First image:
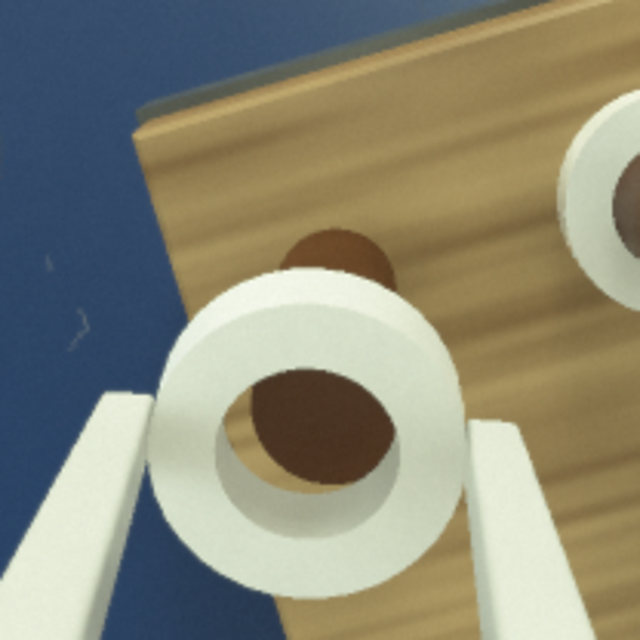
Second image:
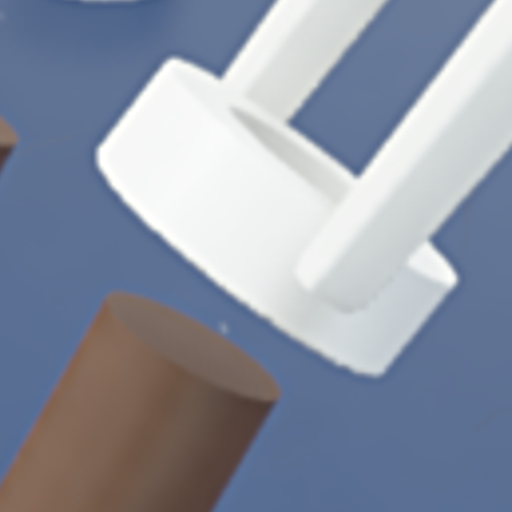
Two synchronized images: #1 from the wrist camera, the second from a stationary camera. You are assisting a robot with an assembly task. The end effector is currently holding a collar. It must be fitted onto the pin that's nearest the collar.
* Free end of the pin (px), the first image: [332, 405]
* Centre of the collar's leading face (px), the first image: [310, 413]
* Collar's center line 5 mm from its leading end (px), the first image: [308, 435]
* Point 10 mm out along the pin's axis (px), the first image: [331, 431]
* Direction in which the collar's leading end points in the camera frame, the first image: [0.02, -0.39, 0.92]
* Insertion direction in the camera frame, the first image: [0.01, -0.24, 0.97]
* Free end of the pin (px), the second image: [193, 345]
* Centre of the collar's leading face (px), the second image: [237, 262]
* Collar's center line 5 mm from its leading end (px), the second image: [276, 213]
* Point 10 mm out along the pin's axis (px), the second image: [254, 239]
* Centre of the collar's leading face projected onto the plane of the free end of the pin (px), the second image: [187, 350]
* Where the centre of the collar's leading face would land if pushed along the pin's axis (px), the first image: [312, 392]
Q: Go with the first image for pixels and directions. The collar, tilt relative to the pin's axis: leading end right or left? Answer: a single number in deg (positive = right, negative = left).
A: 0.6
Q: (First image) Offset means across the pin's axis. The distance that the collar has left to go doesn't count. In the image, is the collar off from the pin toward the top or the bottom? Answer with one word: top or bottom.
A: top
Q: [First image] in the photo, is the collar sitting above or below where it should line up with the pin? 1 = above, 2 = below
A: 1
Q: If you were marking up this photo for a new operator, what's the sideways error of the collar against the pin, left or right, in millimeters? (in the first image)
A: Left, 2.0 mm
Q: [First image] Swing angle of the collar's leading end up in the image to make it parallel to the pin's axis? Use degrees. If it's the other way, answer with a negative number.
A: -9.0
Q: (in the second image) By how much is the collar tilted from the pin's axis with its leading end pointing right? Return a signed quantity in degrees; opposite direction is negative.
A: -8.3
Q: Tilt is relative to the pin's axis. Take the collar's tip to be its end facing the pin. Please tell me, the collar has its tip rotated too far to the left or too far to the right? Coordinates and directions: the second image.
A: Too far to the left.
